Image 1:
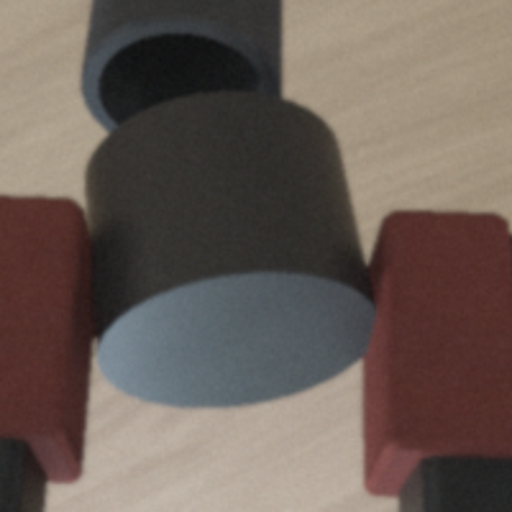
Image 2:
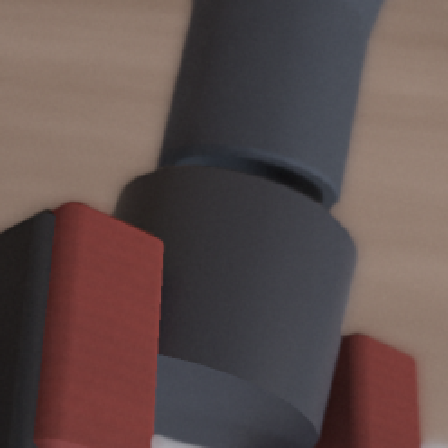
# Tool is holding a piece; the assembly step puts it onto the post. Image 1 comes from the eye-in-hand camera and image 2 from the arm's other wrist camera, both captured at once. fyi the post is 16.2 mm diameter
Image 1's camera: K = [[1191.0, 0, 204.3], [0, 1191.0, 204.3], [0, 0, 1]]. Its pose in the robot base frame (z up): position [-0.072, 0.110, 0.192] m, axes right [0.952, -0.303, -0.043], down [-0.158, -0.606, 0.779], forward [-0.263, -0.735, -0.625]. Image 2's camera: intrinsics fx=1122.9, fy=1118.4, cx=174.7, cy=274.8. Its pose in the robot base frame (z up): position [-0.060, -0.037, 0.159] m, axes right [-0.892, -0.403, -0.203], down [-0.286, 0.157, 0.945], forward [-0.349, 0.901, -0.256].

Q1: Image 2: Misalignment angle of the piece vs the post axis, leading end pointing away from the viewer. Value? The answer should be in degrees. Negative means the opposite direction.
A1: 9

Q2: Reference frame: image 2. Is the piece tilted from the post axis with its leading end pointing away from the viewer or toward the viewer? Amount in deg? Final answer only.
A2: 9° away

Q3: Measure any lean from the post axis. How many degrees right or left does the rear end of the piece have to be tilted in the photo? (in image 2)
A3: 4° right.

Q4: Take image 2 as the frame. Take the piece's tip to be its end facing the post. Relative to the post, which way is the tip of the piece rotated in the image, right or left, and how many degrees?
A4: Right, 4 degrees

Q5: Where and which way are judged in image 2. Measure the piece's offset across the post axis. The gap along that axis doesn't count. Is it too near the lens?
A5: Yes

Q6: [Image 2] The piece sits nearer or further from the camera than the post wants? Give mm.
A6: Nearer, 4.0 mm.

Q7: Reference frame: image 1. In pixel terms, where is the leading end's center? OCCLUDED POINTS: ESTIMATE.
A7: (212, 171)

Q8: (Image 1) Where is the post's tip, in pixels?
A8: (181, 94)

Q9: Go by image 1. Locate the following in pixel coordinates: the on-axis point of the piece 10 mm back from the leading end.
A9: (229, 280)

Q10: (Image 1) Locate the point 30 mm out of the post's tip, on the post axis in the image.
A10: (155, 433)

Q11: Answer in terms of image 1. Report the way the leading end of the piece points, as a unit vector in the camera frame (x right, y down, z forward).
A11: [-0.12, -0.82, 0.56]

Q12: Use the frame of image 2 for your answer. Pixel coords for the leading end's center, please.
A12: (236, 232)

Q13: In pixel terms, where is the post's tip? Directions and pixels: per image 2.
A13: (247, 186)

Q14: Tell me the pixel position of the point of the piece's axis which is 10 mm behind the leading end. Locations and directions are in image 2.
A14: (204, 342)

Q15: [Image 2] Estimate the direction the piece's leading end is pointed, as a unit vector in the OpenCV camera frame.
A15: [0.26, -0.87, 0.41]

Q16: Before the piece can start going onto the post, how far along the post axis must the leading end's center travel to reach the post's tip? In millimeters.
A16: 5.5 mm

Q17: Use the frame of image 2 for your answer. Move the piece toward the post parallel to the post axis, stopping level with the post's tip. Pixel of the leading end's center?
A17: (248, 169)

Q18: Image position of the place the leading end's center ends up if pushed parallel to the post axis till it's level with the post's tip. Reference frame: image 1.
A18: (215, 120)
